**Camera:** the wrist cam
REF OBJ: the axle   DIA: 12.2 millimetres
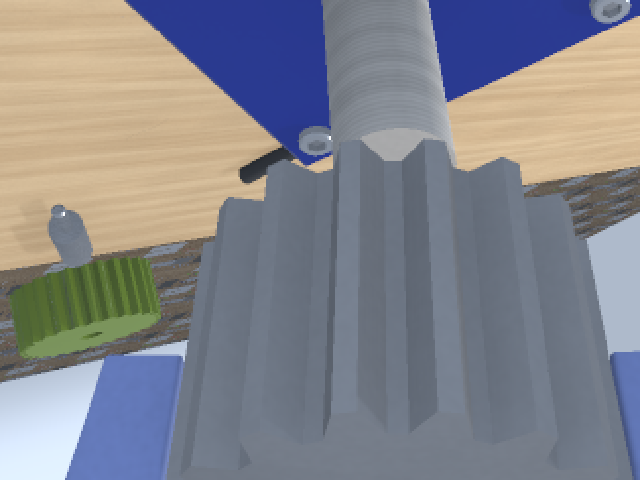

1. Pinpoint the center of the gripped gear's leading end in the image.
(394, 270)
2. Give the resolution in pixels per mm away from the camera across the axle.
6.4
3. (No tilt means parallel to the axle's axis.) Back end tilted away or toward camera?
toward
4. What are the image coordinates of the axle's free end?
(395, 168)
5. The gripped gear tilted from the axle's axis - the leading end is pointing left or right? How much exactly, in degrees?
right, 4.3°
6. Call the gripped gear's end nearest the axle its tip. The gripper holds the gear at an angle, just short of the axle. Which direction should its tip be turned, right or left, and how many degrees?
Left, 4.3 degrees
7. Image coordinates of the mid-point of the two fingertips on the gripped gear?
(396, 385)
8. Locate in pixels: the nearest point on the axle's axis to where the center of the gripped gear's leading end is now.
(408, 281)
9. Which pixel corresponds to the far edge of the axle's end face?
(399, 205)
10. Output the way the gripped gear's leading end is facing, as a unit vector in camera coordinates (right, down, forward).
[0.01, -0.63, 0.77]
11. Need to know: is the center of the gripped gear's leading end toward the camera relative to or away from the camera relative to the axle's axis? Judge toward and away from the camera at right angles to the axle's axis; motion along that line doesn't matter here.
toward
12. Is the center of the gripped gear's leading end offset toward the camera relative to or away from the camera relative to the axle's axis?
toward
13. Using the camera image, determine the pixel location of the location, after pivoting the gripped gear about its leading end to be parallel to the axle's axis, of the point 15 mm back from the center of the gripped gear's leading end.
(412, 435)
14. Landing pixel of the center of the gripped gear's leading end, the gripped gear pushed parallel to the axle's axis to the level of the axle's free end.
(381, 157)
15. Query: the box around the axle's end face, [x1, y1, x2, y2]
[333, 128, 456, 206]
